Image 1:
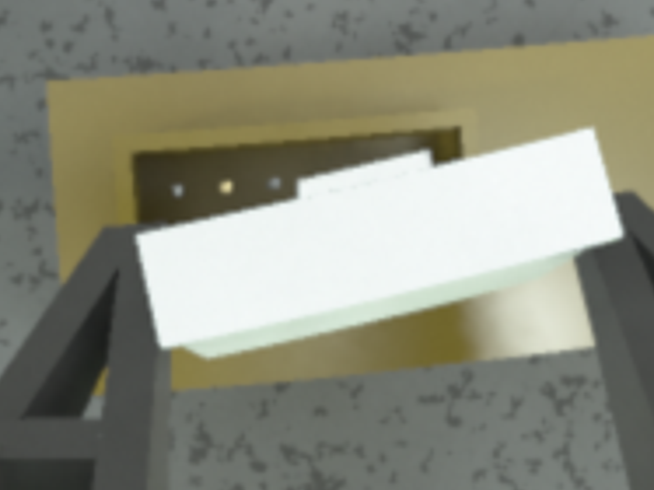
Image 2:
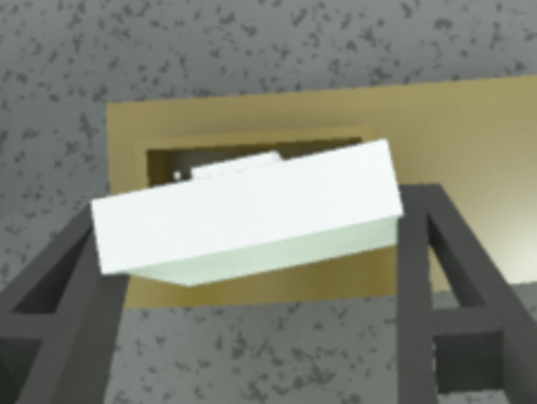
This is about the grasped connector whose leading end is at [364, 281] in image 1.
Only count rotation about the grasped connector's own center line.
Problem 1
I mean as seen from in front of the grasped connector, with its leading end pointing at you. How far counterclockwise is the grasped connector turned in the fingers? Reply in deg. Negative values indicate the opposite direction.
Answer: -10

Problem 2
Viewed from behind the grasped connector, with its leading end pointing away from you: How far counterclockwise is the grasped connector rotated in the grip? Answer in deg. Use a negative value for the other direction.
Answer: 10
